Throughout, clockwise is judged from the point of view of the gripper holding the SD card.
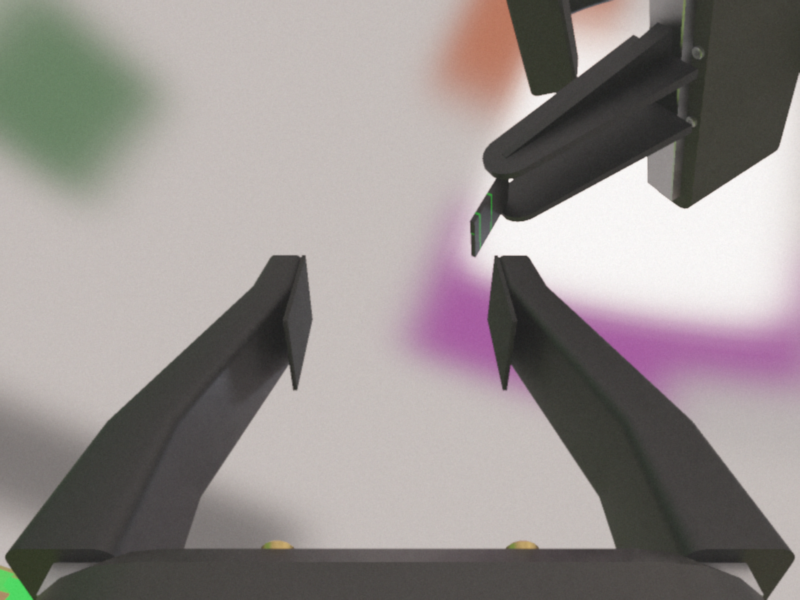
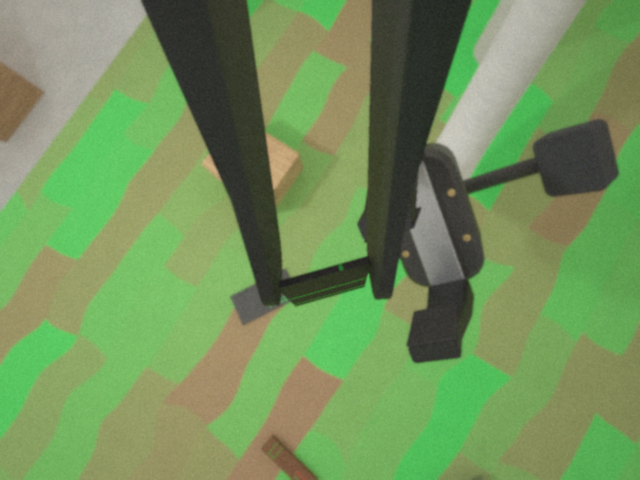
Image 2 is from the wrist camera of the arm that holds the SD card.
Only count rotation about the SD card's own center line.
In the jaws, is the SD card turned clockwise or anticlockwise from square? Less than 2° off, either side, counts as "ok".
Anticlockwise
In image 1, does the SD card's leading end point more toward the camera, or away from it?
Toward
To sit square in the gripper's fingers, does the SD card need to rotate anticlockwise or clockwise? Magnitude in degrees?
Clockwise, 12°
